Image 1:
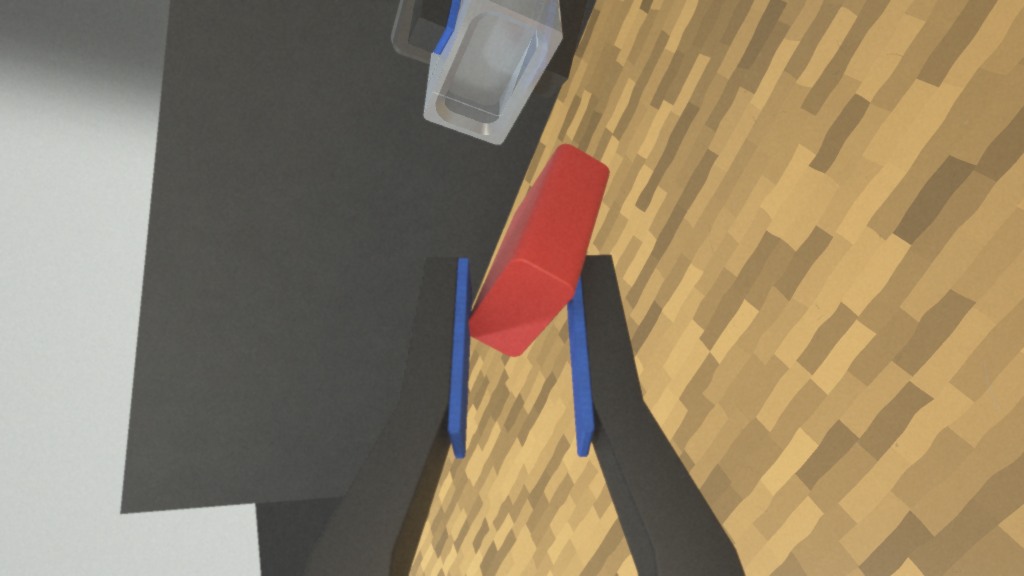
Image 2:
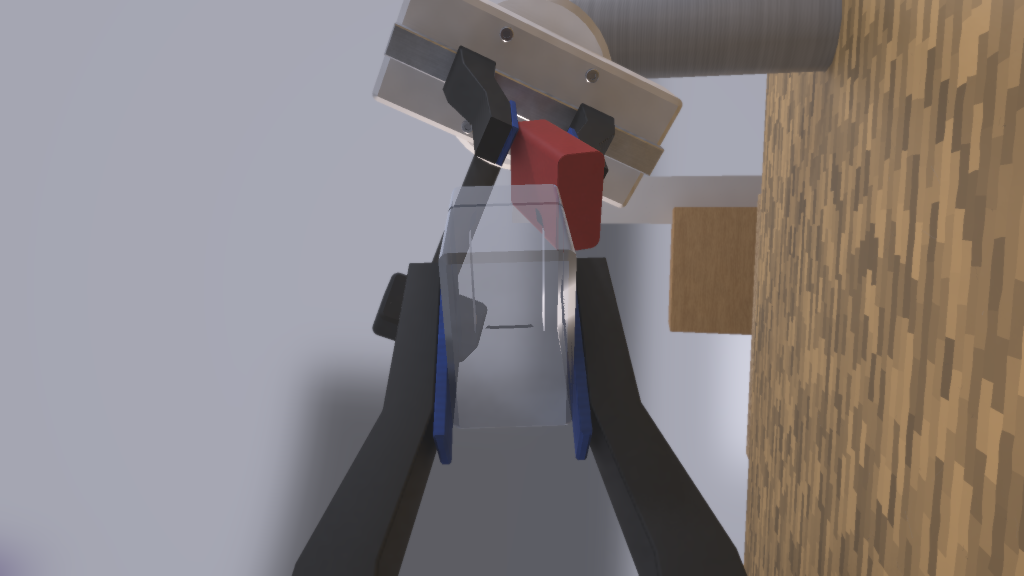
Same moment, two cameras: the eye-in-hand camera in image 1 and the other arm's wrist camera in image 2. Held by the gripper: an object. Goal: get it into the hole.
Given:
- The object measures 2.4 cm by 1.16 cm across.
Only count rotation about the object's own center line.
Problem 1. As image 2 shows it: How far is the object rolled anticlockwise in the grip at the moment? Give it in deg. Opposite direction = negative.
26

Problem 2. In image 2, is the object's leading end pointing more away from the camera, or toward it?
toward
